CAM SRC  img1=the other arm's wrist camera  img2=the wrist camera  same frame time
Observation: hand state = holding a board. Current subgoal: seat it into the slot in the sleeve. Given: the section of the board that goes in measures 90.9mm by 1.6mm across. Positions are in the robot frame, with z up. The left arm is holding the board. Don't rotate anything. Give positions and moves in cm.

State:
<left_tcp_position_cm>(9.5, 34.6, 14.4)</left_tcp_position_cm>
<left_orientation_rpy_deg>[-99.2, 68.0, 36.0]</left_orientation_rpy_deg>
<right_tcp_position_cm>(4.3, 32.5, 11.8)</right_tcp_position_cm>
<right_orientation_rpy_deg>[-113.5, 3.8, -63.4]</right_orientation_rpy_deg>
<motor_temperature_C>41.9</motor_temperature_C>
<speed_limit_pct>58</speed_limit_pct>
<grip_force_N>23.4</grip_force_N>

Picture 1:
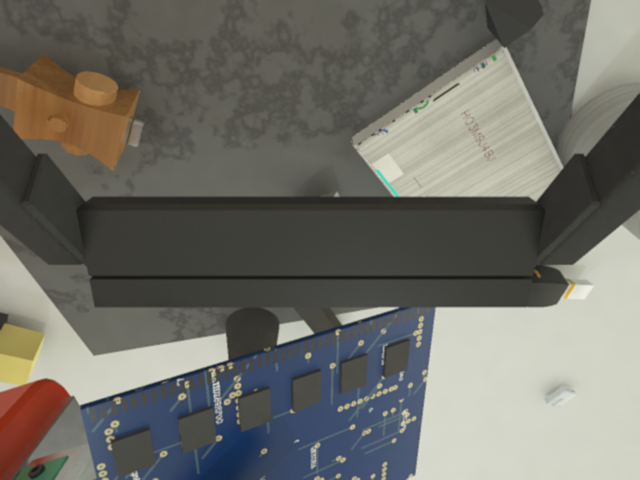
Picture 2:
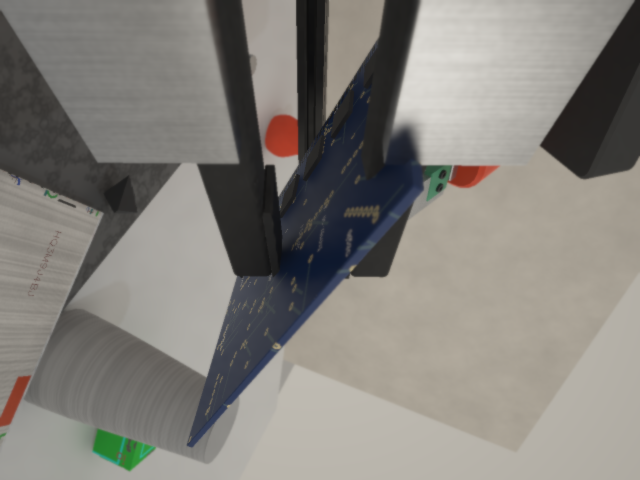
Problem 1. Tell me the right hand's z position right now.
11.8
